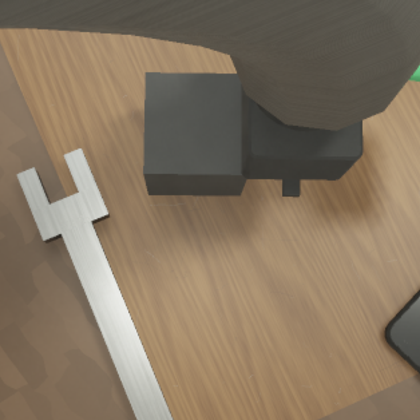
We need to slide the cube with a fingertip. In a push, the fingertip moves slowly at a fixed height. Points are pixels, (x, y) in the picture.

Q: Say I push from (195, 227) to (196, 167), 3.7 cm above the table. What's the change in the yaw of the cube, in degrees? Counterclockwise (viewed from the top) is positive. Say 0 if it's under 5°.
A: 0
